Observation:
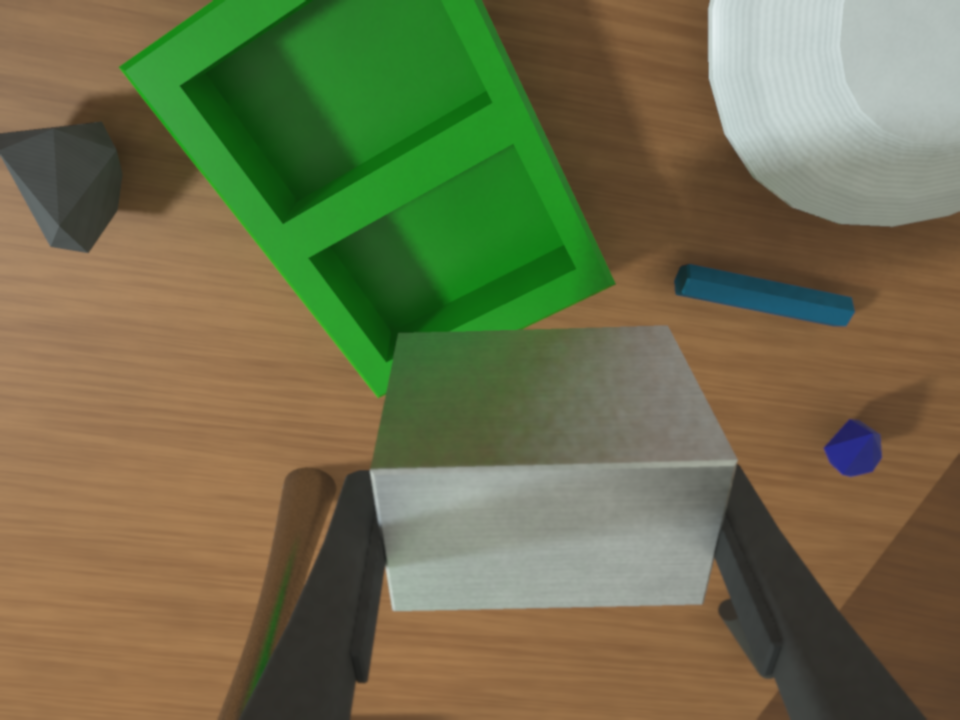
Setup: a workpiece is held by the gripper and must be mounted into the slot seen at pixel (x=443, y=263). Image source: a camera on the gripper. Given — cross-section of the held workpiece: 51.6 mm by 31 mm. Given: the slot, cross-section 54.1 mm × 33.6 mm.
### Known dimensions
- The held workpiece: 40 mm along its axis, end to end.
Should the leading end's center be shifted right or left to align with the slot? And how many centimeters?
1.7 cm left
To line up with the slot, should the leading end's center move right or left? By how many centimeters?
1.7 cm left
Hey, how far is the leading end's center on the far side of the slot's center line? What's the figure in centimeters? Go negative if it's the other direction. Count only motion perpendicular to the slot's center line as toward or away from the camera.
+1.5
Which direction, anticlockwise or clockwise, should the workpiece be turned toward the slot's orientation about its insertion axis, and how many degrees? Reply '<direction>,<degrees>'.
anticlockwise,27
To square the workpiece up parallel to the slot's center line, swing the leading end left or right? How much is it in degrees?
1 deg left
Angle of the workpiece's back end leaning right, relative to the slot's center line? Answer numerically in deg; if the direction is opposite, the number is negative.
-1
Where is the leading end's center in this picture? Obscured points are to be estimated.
(531, 393)
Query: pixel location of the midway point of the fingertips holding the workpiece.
(541, 477)
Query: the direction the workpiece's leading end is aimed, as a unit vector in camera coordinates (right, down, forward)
[0.00, -0.53, 0.85]
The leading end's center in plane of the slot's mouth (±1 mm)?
no
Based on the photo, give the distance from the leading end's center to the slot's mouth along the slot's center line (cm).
3.4
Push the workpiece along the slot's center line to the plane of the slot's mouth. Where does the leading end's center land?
(517, 314)
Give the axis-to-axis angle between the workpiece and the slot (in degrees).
2
